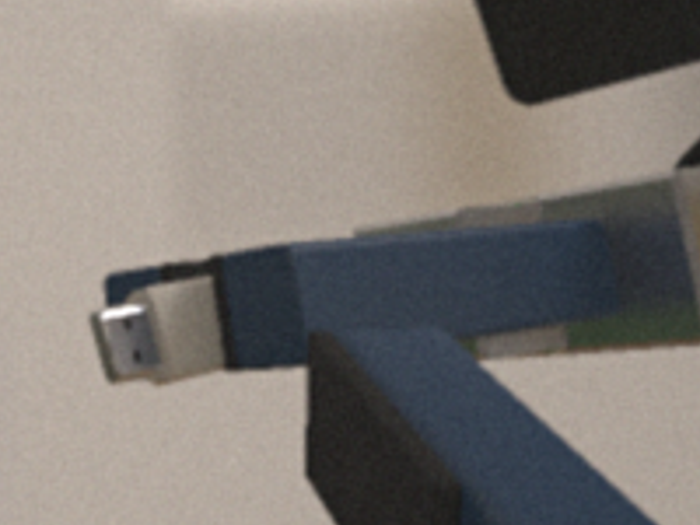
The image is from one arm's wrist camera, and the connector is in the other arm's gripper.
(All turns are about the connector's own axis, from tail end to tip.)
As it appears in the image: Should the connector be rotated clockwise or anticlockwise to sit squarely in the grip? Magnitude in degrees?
clockwise, 8°
